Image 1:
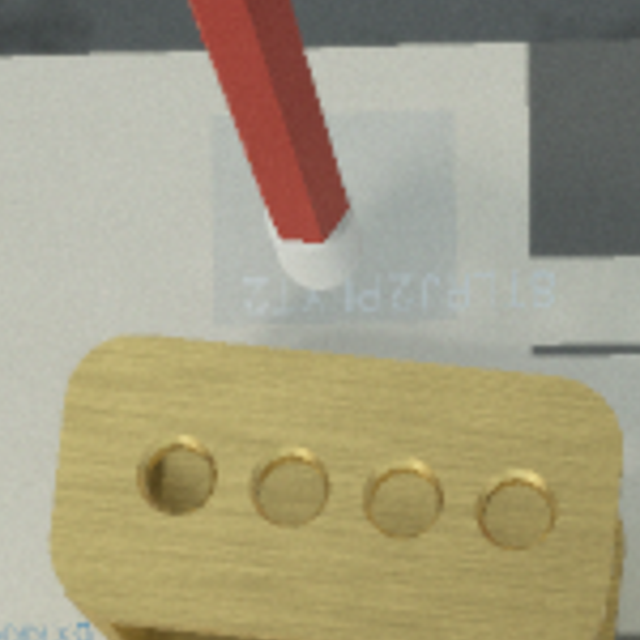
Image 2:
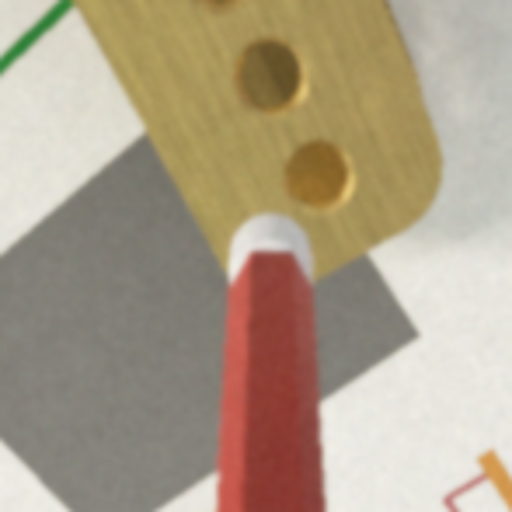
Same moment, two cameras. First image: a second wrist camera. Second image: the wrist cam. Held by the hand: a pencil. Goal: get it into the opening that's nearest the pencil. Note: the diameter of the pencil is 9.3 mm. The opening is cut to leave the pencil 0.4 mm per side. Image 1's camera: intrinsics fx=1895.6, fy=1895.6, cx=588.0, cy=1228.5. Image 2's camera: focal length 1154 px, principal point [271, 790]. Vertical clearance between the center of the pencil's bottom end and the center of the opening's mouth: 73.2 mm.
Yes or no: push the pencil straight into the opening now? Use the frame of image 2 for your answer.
Yes. It's lined up and straight, so slide it straight in.
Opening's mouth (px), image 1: [402, 498]
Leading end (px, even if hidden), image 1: [321, 251]
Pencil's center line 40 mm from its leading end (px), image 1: [247, 25]
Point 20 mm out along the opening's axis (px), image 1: [385, 444]
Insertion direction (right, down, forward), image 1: [0.02, -0.01, 1.00]
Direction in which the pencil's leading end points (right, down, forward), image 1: [0.02, -0.01, 1.00]
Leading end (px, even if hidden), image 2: [270, 253]
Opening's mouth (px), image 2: [271, 79]
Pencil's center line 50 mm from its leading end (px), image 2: [271, 473]
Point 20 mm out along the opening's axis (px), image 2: [271, 116]
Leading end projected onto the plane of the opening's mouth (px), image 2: [271, 79]
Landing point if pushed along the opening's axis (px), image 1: [402, 498]
